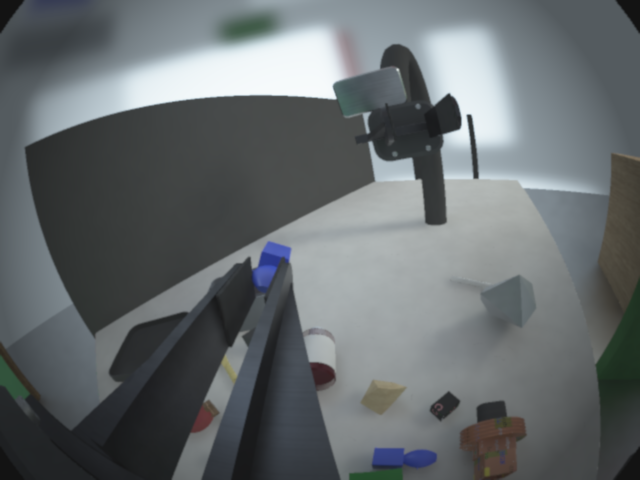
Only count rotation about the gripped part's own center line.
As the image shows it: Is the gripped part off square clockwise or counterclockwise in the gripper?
Clockwise
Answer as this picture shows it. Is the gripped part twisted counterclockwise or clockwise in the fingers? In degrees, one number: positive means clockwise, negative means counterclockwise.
19.0
